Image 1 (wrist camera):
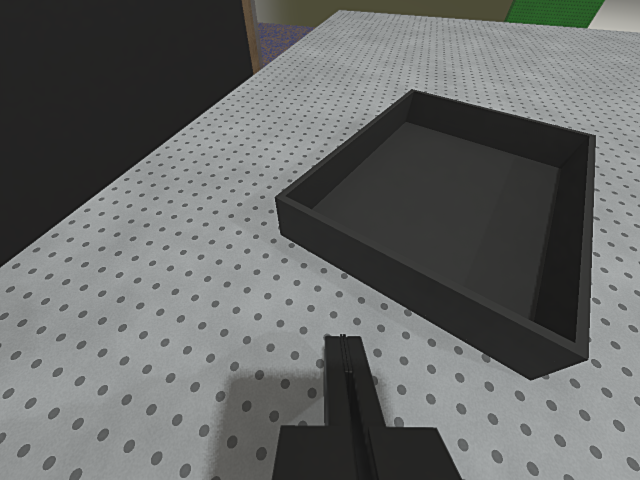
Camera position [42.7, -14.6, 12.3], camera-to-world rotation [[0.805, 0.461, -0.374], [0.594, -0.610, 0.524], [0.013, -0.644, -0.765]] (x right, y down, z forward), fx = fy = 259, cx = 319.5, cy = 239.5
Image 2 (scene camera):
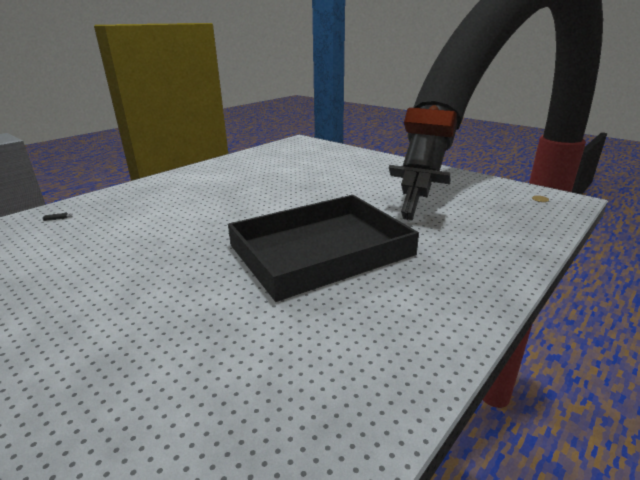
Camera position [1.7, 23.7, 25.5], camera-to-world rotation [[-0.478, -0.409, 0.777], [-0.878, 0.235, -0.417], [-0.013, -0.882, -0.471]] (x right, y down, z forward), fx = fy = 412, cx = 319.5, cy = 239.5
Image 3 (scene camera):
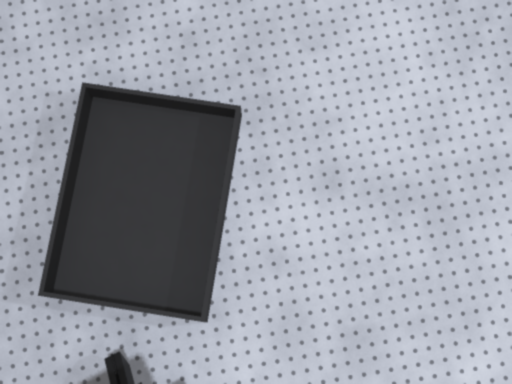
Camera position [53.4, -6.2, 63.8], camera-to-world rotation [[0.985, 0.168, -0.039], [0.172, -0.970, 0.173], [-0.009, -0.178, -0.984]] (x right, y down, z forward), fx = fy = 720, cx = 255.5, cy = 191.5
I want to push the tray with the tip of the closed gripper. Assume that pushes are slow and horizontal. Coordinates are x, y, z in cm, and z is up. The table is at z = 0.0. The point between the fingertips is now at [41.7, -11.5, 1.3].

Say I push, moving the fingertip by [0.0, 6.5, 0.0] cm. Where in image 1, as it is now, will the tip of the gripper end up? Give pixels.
[408, 254]

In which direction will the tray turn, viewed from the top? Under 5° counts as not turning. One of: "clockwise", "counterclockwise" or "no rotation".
no rotation
